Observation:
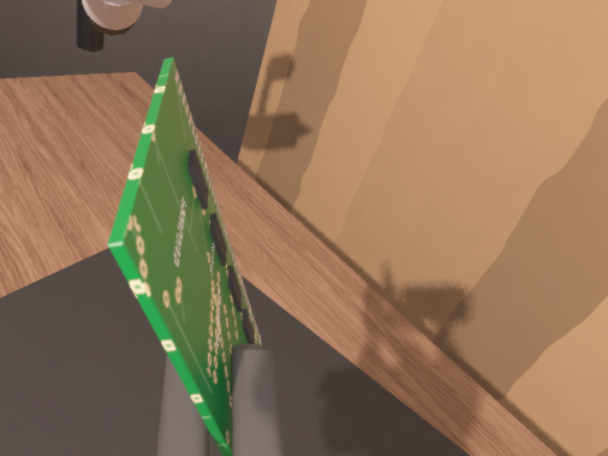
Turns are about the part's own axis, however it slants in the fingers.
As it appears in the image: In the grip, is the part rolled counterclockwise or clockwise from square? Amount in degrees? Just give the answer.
14 deg counterclockwise
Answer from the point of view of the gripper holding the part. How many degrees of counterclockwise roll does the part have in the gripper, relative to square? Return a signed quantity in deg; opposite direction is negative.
14
